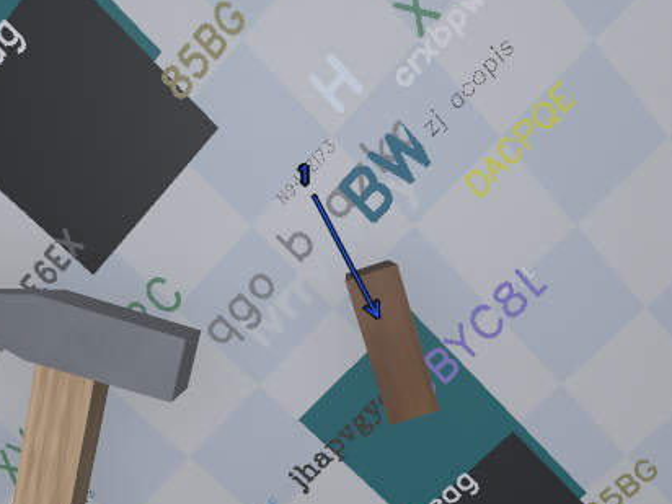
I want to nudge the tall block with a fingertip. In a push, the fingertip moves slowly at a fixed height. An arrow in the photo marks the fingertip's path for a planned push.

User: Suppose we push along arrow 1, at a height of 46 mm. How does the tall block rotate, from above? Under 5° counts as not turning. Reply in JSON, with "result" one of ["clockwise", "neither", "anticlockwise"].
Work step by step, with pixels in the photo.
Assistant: The push goes from (314, 196) to (377, 316).
In the photo, it goes mostly down.
The center of mass is at (389, 336). Projected to the push's height, it's at (390, 341).
The push's line passes through the center of mass.
Pushing down, through the center of mass, slides it with almost no turn.
Answer: {"result": "neither"}
